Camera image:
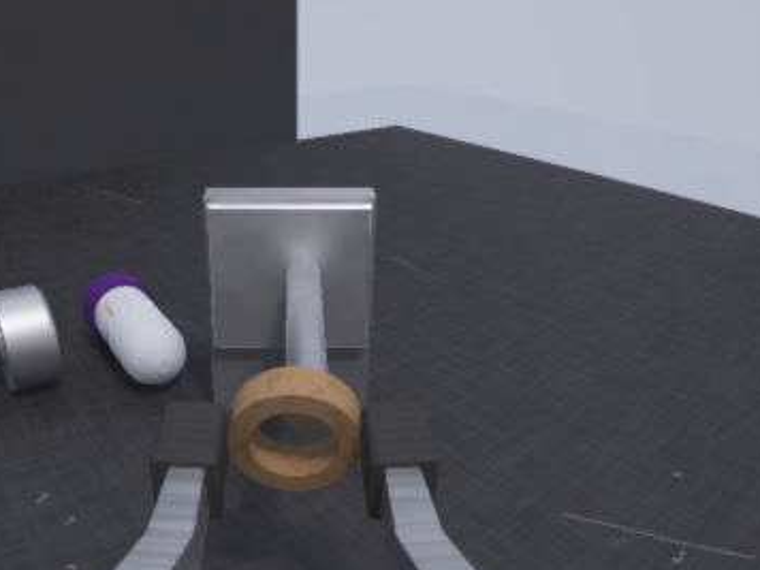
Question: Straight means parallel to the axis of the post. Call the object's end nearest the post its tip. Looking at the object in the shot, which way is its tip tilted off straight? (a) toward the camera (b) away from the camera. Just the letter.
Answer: a

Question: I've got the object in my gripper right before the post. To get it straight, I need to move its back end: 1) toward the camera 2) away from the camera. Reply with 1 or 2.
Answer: 1

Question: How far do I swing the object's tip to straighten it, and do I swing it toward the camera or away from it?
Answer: 5°, away from the camera

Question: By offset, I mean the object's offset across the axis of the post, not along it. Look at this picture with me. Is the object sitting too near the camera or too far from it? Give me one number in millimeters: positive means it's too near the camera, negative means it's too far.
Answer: +3 mm

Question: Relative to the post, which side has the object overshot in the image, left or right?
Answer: Left

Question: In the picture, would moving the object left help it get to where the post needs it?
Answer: No

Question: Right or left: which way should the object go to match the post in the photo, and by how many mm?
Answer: Right, 2 mm
